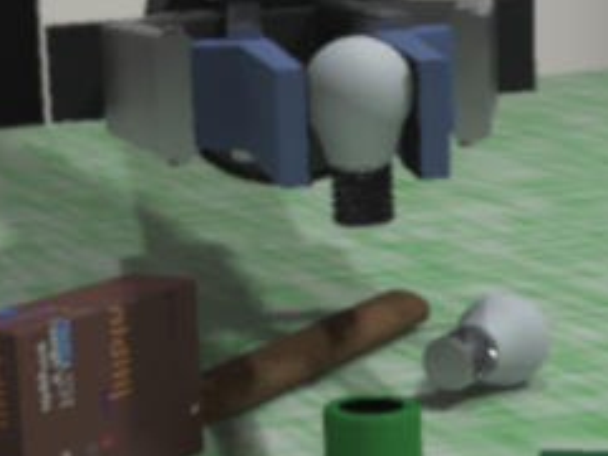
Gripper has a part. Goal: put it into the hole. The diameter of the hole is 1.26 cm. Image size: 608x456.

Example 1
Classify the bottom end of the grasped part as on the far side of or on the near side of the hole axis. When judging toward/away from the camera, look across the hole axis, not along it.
far side
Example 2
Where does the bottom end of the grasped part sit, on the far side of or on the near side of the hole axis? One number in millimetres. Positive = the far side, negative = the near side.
+4.5
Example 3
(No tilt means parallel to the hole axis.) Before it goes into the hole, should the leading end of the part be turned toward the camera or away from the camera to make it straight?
toward
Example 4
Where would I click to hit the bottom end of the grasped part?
(363, 220)
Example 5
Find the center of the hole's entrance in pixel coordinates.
(371, 405)
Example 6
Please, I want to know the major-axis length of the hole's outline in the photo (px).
67 px
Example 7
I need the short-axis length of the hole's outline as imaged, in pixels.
17 px
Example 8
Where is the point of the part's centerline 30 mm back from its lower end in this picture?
(355, 64)
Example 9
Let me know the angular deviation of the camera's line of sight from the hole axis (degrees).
75.2°
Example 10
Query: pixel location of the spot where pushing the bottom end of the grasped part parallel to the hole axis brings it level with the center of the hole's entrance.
(369, 399)
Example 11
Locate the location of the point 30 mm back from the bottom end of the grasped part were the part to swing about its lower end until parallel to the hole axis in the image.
(358, 61)
